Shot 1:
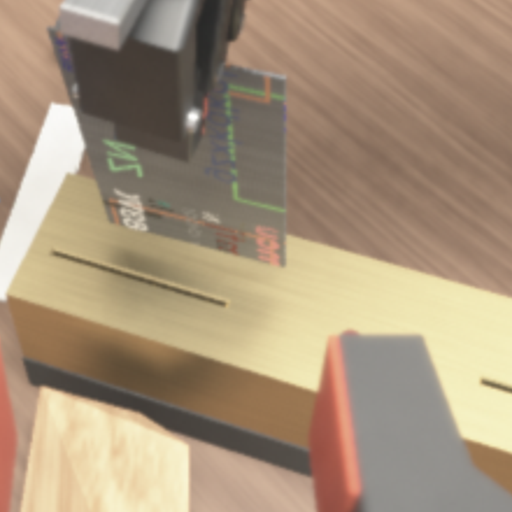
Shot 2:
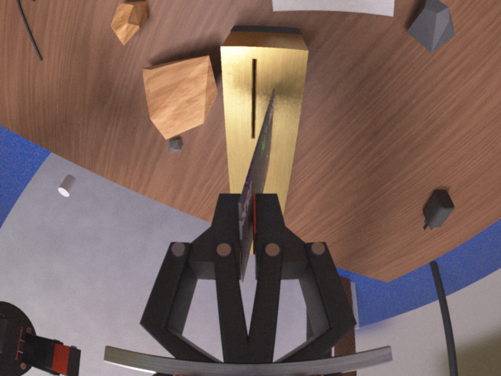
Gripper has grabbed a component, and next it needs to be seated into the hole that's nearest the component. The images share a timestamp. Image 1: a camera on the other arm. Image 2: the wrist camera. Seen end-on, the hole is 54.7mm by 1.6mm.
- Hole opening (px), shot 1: (138, 276)
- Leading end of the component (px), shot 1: (195, 243)
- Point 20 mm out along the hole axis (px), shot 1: (135, 239)
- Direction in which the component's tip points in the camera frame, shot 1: [0.11, 0.42, 0.90]
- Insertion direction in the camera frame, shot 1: [0.01, 0.50, 0.86]
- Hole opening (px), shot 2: (253, 102)
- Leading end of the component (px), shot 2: (271, 129)
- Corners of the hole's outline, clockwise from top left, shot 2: (253, 60), (255, 61), (254, 137), (252, 136)
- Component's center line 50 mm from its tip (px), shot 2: (257, 185)
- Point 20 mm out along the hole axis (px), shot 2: (251, 119)
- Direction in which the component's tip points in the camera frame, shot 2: [0.19, -0.68, 0.71]
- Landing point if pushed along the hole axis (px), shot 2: (271, 122)
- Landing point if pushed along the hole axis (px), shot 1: (195, 259)
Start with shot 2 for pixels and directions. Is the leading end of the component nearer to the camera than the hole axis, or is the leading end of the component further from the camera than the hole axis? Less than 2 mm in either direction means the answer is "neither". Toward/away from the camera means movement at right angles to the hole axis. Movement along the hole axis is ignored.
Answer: Further
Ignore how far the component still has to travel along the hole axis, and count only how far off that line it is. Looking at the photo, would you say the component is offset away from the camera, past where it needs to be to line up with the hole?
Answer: Yes
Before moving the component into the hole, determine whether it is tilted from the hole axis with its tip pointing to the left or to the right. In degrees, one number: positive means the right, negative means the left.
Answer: 7
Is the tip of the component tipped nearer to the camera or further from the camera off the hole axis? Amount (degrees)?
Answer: Further, 3 deg
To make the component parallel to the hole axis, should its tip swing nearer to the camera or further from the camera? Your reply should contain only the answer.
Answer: Nearer
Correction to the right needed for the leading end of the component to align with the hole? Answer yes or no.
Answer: No
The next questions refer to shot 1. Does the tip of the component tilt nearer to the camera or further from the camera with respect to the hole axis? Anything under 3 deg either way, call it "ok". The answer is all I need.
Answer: Further
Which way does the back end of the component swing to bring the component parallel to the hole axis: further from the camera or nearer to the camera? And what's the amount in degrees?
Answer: Further, 5 deg
